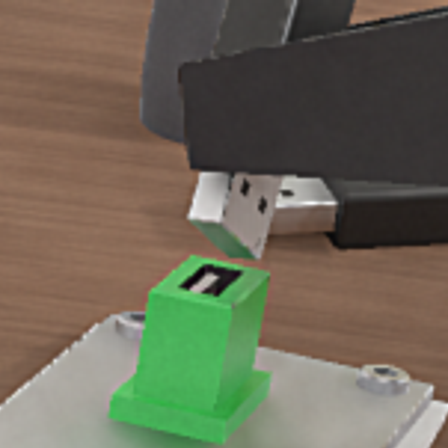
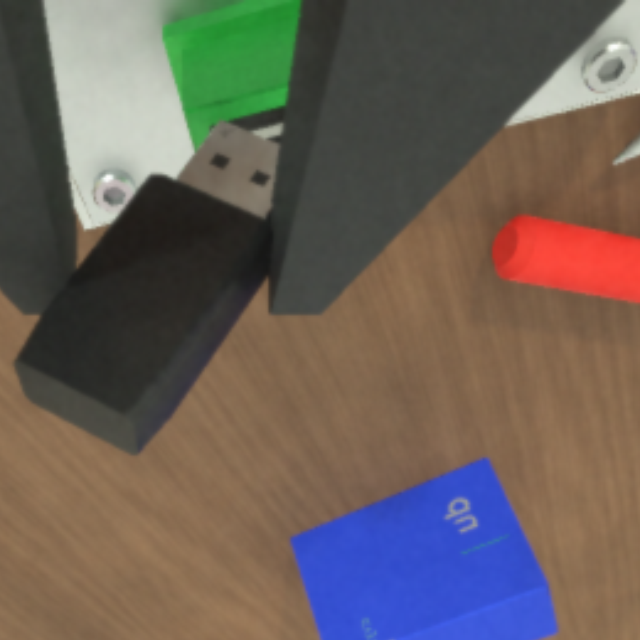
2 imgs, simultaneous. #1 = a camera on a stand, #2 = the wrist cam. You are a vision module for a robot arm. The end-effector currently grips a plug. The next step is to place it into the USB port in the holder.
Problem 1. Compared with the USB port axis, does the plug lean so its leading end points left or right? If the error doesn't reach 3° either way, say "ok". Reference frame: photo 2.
Right
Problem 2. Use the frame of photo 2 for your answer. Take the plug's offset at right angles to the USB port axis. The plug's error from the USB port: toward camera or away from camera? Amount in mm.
Toward camera, 0.7 mm.
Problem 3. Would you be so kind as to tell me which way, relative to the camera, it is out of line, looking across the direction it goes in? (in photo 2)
Toward the camera
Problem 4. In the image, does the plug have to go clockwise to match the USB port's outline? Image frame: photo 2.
No.
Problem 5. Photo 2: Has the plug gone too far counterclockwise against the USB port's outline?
No
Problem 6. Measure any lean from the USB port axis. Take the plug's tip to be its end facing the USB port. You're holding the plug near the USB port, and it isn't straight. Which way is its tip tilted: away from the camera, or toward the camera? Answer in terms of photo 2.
toward
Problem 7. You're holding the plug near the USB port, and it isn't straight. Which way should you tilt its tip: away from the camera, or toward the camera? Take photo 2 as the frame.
away
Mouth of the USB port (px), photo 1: (211, 279)
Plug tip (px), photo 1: (223, 240)
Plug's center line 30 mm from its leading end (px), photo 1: (291, 4)
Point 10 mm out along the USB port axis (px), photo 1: (225, 197)
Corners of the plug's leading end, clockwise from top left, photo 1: (186, 219), (220, 222), (260, 261), (226, 257)
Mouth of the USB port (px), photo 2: (263, 131)
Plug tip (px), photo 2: (263, 151)
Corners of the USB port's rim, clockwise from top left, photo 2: (207, 125), (311, 98), (317, 136), (217, 162)
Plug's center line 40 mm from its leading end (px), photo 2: (78, 406)
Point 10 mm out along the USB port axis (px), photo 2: (267, 184)
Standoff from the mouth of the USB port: 4.9 mm
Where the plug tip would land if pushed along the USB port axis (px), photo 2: (261, 126)
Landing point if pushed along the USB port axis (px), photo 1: (216, 280)
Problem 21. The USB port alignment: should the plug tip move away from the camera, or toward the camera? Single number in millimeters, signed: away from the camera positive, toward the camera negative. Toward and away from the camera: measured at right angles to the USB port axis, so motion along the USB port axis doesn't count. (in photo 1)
0.1
